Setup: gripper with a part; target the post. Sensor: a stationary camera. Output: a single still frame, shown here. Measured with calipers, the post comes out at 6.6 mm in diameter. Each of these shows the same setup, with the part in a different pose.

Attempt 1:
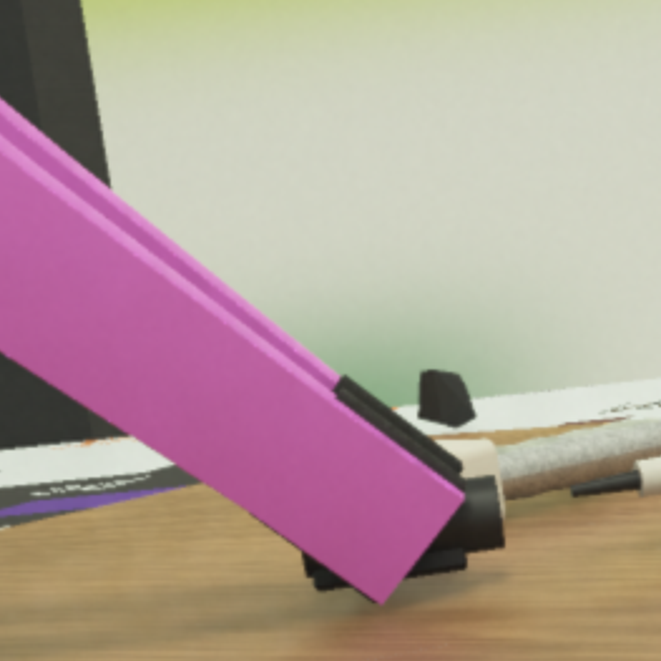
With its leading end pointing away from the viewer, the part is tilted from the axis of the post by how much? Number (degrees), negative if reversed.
-9.9
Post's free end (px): (571, 491)
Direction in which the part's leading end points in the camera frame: [0.98, -0.14, 0.13]

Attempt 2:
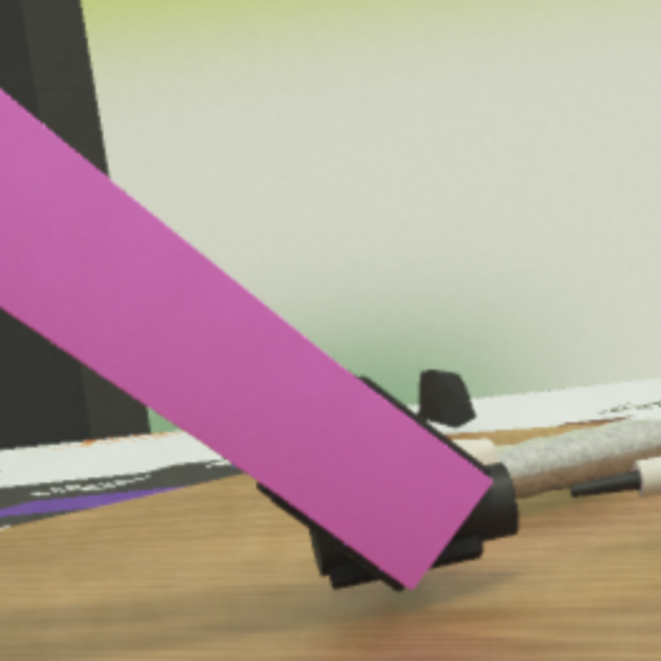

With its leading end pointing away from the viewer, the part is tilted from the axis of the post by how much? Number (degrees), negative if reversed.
-1.7
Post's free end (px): (571, 491)
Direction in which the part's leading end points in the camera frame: [0.94, -0.20, 0.27]

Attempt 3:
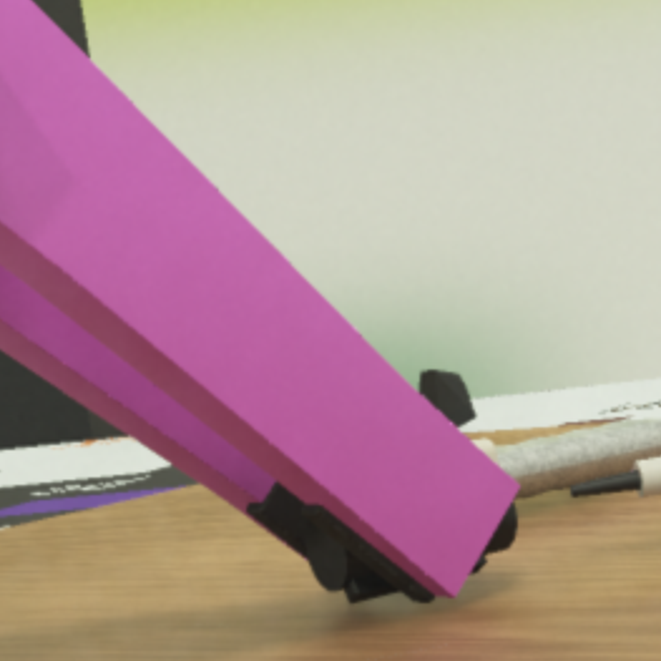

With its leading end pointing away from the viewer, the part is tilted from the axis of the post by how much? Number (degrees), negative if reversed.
21.9
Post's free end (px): (571, 491)
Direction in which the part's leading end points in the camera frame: [0.76, -0.16, 0.63]

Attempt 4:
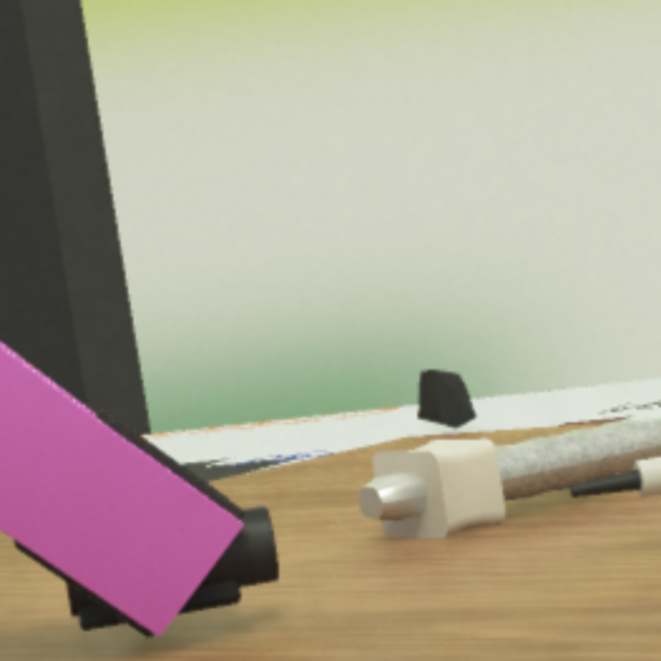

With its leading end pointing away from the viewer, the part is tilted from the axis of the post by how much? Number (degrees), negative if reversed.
-1.1
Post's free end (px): (571, 491)
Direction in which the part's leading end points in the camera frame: [0.95, -0.16, 0.28]

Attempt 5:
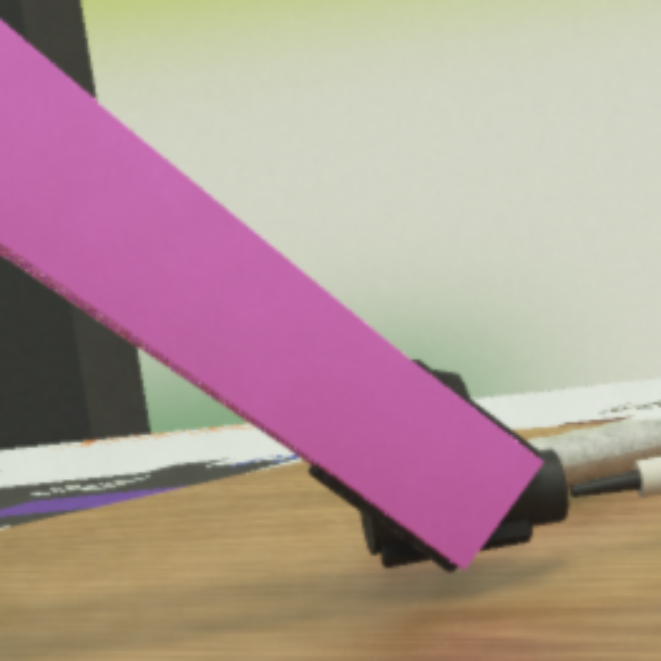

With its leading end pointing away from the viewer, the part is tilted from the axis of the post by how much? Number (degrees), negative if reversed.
0.0
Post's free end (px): (571, 491)
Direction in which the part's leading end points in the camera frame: [0.94, -0.16, 0.29]

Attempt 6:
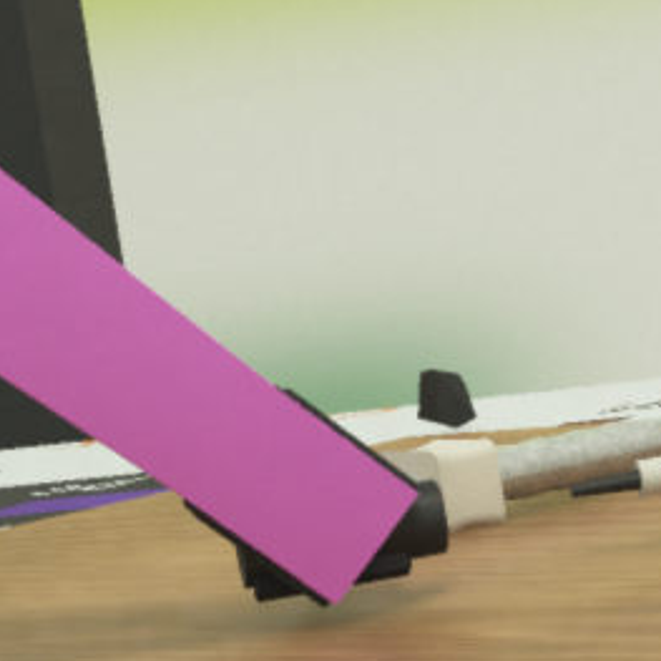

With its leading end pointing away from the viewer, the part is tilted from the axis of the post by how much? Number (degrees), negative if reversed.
0.0
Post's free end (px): (571, 491)
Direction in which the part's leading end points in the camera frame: [0.94, -0.16, 0.29]

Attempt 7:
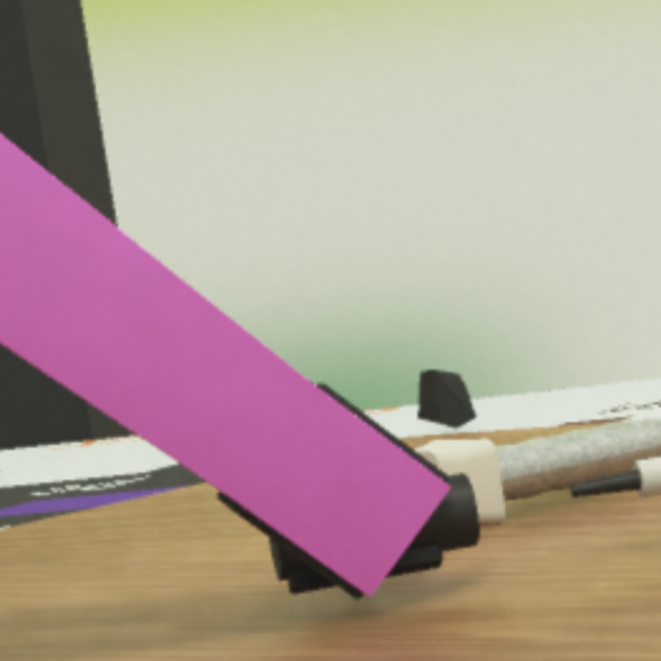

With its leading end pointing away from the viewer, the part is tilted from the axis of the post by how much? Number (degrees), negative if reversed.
0.0
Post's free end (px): (571, 491)
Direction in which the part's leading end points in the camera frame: [0.94, -0.16, 0.29]

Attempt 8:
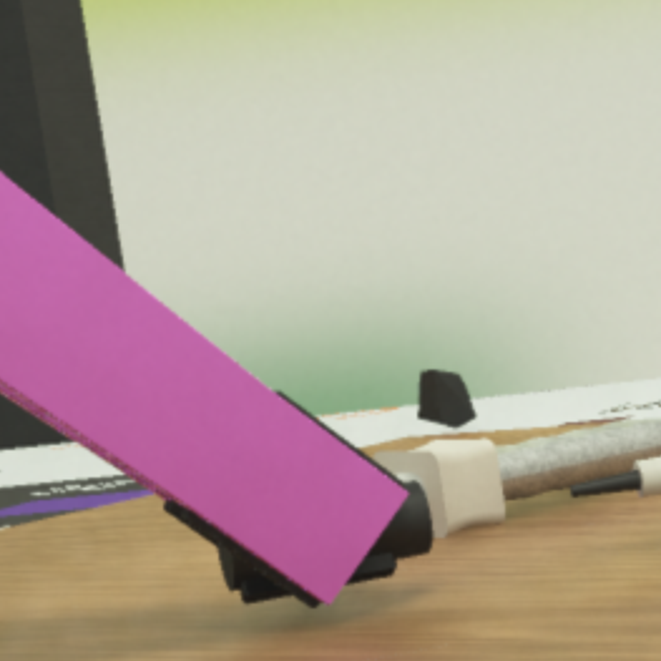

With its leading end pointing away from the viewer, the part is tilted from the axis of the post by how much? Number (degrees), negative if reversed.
5.2
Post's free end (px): (571, 491)
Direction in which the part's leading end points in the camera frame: [0.91, -0.16, 0.38]
